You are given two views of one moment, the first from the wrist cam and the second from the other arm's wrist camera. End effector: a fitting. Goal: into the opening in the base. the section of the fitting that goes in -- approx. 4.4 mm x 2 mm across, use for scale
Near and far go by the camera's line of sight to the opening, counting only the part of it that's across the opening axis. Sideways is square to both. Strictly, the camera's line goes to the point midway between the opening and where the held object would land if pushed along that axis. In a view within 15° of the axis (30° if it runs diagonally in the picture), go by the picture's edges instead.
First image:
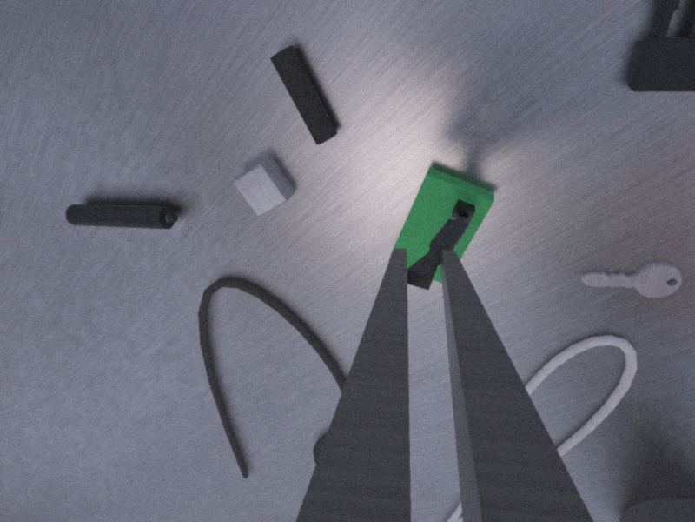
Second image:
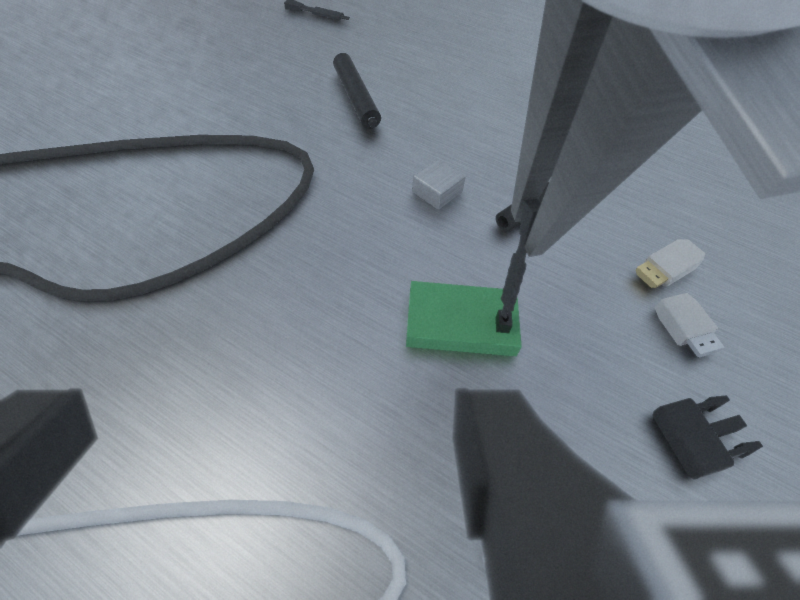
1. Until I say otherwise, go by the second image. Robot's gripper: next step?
Tilt the fitting's tail end 5° right and 12° closer to the camera, pivoting on its tip. Turn it 17° clockwise, as seen from its tail end. Move the fitting 1.0 mm right. Then push it straight in.
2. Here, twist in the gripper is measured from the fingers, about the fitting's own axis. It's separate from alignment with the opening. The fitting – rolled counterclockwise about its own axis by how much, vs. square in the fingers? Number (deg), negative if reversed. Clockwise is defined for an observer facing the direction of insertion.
-1
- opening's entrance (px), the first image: [463, 214]
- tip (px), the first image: [461, 218]
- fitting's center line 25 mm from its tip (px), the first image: [445, 240]
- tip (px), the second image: [503, 315]
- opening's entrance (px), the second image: [505, 317]
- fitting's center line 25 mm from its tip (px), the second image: [515, 273]
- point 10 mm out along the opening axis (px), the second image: [510, 305]
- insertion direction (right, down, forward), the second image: [-0.05, 0.57, 0.82]
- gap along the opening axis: 1.6 mm
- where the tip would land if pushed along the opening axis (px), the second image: [503, 317]
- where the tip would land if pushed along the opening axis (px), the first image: [461, 216]
